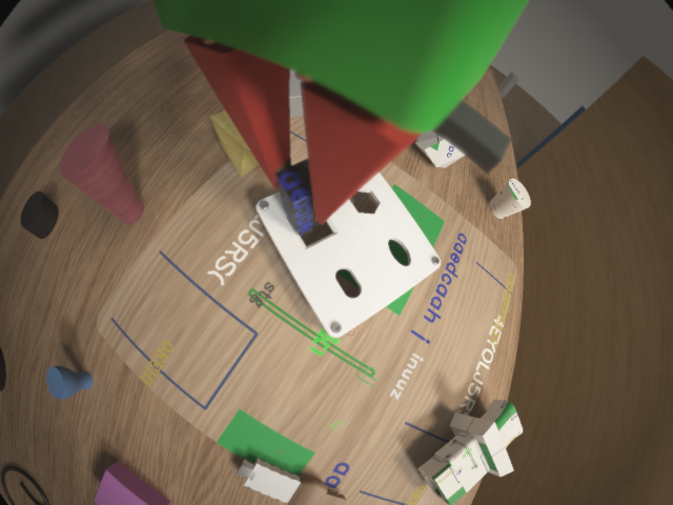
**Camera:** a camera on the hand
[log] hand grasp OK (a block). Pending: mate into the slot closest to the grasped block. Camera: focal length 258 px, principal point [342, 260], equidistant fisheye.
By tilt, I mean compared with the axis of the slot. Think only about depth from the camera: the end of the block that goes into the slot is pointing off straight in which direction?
Away from the camera
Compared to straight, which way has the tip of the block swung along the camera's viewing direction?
Away from the camera
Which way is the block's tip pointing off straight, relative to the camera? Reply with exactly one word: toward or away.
away
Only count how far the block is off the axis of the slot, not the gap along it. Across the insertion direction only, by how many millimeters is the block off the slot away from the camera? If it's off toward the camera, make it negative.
+2.6 mm
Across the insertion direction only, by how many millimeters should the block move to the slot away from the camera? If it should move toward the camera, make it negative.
-2.6 mm
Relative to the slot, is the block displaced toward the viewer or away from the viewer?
Away from the viewer
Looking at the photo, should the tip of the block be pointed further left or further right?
It should be pointed further left.
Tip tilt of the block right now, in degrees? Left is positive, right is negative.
-7°
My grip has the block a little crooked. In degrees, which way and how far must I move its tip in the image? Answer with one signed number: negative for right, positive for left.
7°
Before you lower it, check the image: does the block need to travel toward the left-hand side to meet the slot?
No
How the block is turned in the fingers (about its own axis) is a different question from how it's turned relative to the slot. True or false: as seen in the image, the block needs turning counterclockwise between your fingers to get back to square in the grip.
True
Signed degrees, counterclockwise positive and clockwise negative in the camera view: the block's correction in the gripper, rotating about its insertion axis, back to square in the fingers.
19°
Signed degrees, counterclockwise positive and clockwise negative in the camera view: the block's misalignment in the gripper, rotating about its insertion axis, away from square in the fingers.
-19°
